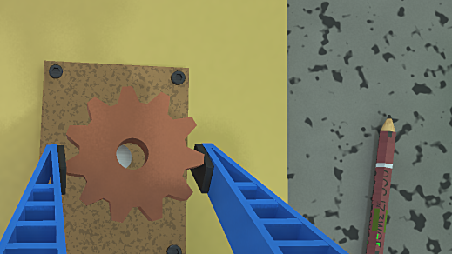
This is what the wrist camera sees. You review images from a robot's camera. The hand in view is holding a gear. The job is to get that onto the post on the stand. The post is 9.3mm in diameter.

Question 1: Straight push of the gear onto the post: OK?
Not yet. Tilt the gear's back end 6° right, pivoting on its leading end. Move the gear 3.4 mm left. Then guide it straight on.

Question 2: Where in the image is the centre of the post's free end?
(118, 157)

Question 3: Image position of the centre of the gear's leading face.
(129, 157)

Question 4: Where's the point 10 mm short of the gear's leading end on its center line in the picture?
(132, 154)

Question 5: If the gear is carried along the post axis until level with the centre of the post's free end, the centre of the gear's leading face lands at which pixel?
(128, 158)

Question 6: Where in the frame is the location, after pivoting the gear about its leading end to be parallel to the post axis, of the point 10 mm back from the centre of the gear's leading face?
(135, 154)
